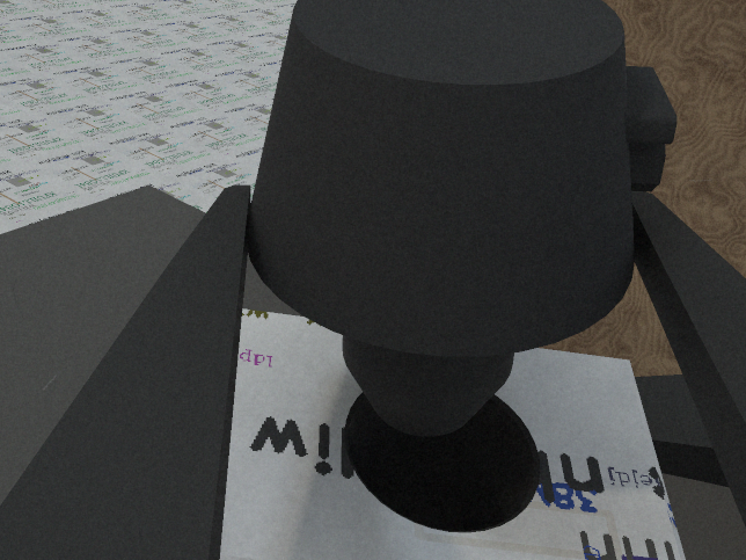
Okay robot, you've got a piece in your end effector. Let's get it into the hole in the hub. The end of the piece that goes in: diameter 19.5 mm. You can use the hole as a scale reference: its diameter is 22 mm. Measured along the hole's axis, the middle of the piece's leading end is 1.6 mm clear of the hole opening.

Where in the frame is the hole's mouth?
(442, 446)
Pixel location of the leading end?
(422, 400)
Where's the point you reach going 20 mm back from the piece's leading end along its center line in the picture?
(435, 261)
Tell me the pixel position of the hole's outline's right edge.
(534, 480)
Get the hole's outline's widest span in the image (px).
193
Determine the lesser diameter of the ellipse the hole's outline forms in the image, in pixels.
144
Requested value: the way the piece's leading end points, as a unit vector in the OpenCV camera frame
[-0.02, 0.86, 0.51]
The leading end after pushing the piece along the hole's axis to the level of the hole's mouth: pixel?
(420, 409)
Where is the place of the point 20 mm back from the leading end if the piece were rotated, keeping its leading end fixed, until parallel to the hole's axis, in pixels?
(463, 276)
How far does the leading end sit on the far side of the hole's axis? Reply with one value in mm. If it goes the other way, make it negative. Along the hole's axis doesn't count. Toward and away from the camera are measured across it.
4.2
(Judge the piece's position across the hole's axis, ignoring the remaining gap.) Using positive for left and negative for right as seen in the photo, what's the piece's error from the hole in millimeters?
+3.9 mm
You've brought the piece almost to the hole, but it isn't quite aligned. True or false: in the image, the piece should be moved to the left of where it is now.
False
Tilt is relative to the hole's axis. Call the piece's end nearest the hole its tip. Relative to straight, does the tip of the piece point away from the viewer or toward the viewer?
toward
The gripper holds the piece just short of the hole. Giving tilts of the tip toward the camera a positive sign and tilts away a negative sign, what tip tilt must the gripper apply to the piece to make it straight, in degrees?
-3.7°
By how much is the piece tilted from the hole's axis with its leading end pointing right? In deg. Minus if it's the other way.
9.8
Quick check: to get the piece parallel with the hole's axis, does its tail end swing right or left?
right
